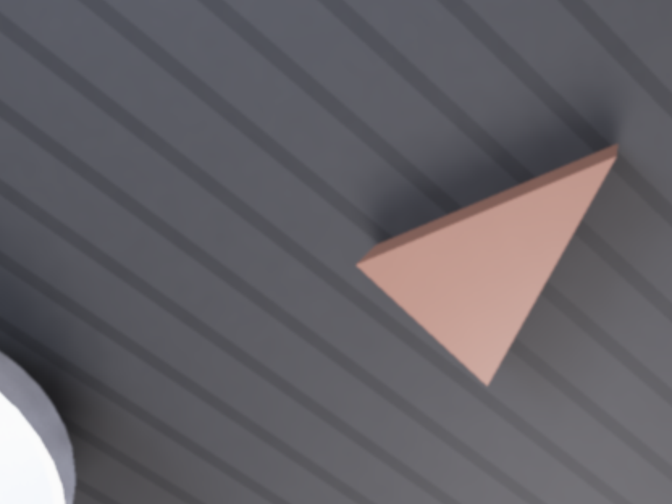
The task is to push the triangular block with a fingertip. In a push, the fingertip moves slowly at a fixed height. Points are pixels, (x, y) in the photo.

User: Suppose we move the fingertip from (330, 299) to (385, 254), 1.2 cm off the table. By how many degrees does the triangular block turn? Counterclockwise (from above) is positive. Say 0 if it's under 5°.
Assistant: -19
